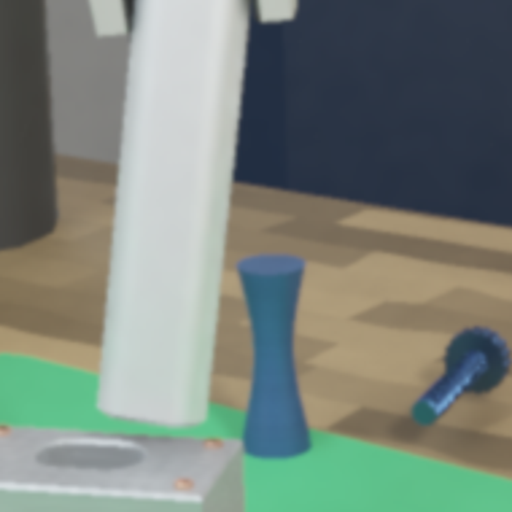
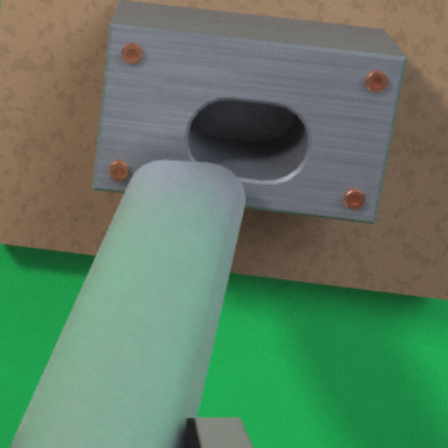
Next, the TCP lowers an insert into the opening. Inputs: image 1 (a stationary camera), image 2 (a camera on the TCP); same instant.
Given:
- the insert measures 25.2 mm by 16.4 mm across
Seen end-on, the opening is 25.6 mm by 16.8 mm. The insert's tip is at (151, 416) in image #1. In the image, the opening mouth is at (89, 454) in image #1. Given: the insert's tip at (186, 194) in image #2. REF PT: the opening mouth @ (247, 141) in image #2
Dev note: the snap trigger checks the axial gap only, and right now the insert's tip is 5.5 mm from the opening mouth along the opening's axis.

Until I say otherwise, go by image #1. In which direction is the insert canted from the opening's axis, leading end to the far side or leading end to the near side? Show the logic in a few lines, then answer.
If it were straight, the insert would be seen about 70° from end-on
It's seen about 76° from end-on
Its rear end leans 76 - 70 = 6° to the far side, so its leading end points to the near side
=> near side
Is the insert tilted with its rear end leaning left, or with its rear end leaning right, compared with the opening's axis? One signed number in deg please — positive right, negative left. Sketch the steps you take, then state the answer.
Leading end at (151, 416)
50 mm back along its center line: (172, 200)
If it were straight, that would be at (140, 204)
The difference has a component of 32.5 px right
At about 4.49 px/mm, that's 32.5 / 4.49 = 7.2 mm
Its rear end leans asin(7.2 / 50) = 8° that way, so its leading end points left
=> 8
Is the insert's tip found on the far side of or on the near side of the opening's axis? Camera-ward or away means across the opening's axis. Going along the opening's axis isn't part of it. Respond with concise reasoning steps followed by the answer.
Image #1: leading end at (151, 416), opening at (89, 454)
Image #2: leading end at (186, 194), opening at (247, 141)
Let g be the gap along the axis, d the offset away from image #1's camera, and s the offset to the right in image #1
s ≈ 14.5 mm
In image #1 it looks 7.8 mm out along the axis: 0.94 g + 0.35 d = 7.8
In image #2 it looks 9.3 mm out along the axis: 0.26 g + 0.96 d + 0.03 s = 9.3
Solving: g = 5.4 mm, d = 7.8 mm
=> far side
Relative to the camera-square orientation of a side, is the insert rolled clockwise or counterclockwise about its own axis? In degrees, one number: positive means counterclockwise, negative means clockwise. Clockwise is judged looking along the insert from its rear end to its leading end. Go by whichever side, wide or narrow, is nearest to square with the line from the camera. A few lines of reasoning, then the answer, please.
Across its leading end, its midline runs from (103, 409) to (199, 423)
Square to the camera, that would run from (102, 411) to (199, 421)
So it's rolled about 8° clockwise
=> -8
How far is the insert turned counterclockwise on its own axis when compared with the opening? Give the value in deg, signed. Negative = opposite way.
6
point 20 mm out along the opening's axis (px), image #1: (84, 370)
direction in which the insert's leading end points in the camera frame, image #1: [-0.12, 0.95, 0.30]
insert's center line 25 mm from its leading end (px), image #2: (169, 247)
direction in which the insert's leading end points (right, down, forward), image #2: [0.22, -0.44, 0.87]
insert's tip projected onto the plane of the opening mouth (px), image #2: (187, 186)
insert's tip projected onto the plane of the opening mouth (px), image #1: (152, 439)
